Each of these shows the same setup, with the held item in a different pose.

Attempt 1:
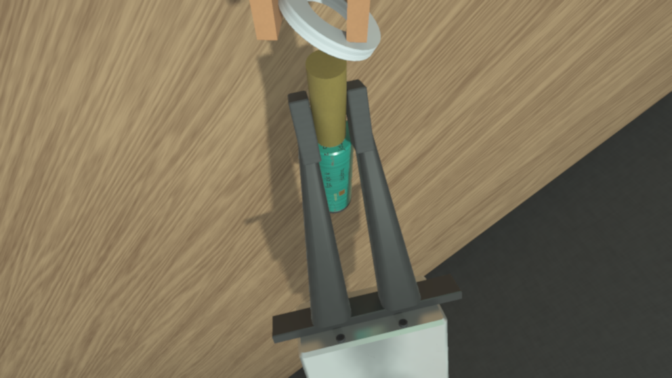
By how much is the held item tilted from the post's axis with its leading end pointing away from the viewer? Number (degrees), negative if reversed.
-7
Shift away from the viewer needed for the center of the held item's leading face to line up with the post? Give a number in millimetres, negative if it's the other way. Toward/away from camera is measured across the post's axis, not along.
-2.6
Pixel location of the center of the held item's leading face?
[327, 22]
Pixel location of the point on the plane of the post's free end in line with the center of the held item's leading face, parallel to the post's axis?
[329, 57]
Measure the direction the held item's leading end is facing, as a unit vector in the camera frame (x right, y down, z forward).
[-0.47, 0.51, 0.72]

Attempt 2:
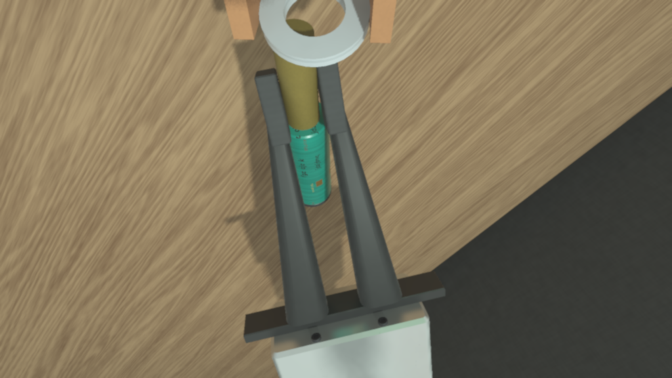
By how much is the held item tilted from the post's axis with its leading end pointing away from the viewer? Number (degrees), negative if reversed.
15
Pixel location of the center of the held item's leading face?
[315, 19]
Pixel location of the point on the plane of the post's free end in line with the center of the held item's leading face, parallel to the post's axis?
[316, 32]
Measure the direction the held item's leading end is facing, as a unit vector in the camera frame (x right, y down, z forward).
[0.03, 0.23, 0.97]

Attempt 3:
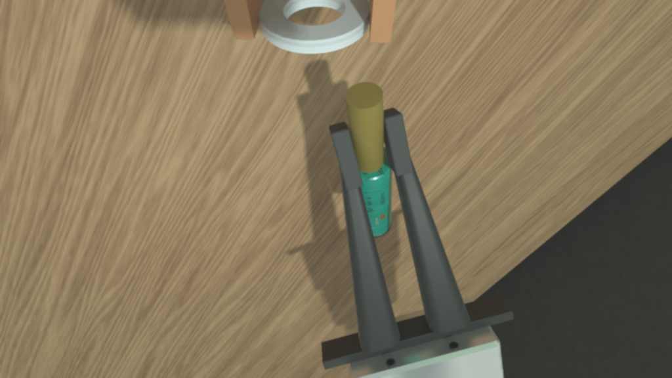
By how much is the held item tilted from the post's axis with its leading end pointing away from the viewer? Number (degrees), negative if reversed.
-3
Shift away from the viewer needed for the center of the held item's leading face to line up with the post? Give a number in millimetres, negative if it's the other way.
-3.1
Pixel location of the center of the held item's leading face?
[315, 22]
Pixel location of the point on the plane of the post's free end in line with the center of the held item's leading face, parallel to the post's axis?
[329, 94]
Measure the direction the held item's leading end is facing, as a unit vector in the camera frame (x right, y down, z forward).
[0.04, 0.57, 0.82]

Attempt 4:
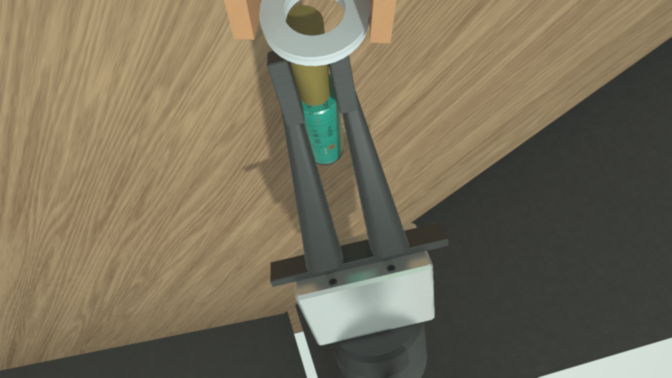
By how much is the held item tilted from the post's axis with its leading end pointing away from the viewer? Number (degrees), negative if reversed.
0
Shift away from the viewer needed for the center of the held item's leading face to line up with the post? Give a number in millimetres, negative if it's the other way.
3.5
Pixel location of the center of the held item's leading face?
[315, 19]
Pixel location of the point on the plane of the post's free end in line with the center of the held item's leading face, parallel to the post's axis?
[317, 29]
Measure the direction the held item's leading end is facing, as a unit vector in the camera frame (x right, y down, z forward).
[0.05, 0.28, 0.96]

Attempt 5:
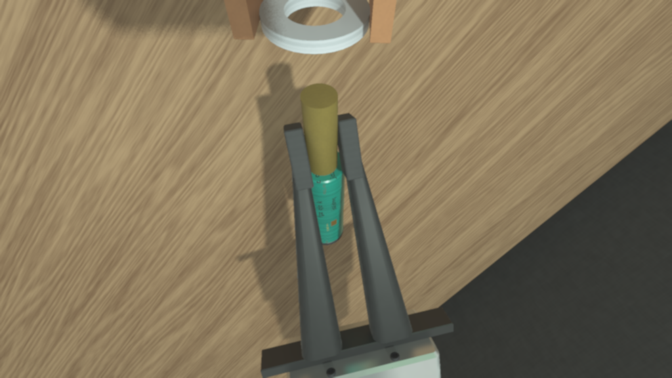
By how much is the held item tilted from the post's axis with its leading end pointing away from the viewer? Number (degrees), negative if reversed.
0
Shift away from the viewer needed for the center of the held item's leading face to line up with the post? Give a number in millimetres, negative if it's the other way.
0.0
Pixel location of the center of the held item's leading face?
[315, 22]
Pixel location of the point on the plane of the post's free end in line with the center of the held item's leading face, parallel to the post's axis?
[319, 95]
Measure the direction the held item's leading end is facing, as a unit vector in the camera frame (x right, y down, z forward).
[0.00, 0.57, 0.82]

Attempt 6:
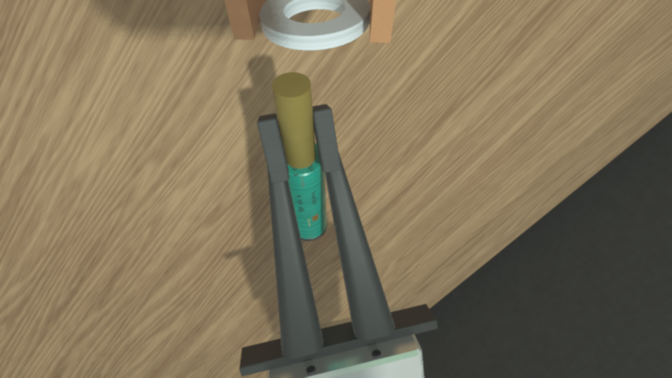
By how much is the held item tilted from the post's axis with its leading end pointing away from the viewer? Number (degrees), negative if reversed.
-5
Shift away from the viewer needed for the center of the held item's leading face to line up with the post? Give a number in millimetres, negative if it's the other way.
1.5
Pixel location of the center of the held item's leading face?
[315, 22]
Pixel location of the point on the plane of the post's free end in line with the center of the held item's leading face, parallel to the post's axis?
[318, 85]
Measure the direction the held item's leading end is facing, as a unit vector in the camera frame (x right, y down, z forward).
[0.05, 0.63, 0.77]

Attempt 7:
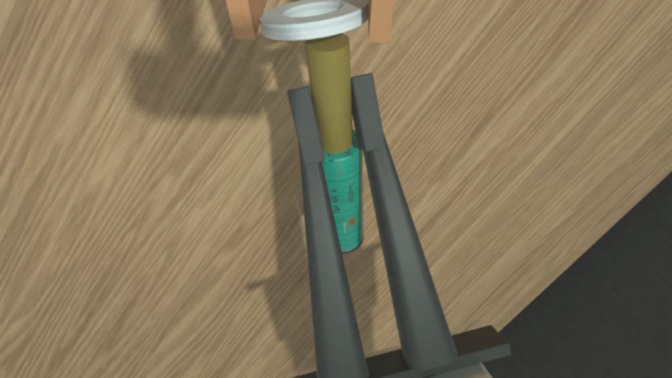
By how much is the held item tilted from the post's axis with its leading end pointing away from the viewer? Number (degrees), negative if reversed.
-9
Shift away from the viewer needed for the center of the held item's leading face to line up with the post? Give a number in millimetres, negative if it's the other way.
-2.0
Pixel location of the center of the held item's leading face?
[315, 23]
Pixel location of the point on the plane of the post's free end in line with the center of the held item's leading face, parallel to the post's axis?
[317, 39]
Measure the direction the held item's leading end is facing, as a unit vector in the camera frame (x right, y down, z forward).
[0.13, 0.78, 0.61]

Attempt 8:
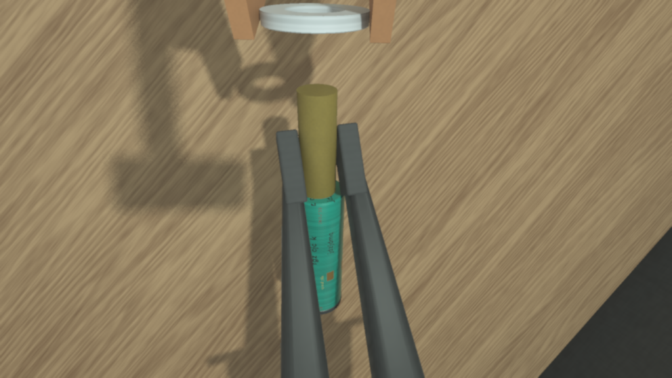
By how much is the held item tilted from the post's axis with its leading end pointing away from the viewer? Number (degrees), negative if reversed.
0
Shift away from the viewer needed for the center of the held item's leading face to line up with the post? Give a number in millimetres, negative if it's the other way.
1.7
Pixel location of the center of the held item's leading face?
[315, 24]
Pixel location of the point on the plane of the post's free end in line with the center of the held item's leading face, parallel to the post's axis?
[316, 91]
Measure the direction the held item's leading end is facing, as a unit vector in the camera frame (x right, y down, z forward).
[-0.02, 0.84, 0.54]
